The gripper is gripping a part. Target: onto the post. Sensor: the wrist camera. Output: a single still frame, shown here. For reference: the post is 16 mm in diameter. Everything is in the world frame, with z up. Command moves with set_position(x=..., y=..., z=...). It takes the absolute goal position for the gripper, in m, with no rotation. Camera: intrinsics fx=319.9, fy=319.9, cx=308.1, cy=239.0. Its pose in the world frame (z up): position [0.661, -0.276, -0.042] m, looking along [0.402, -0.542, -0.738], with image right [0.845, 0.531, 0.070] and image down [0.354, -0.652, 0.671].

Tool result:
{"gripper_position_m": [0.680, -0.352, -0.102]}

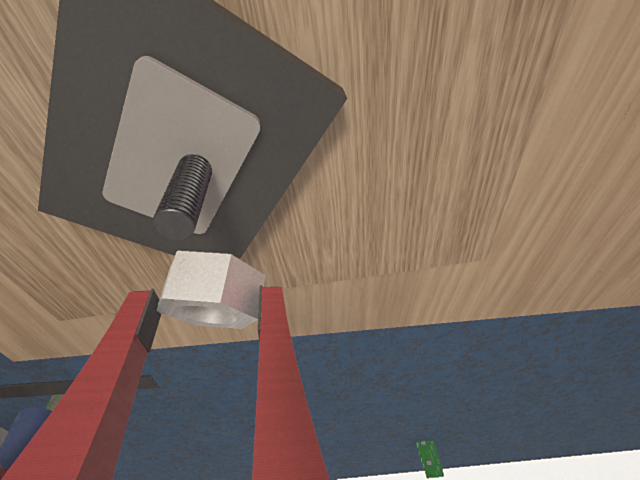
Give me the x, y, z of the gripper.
[0.680, -0.352, -0.102]
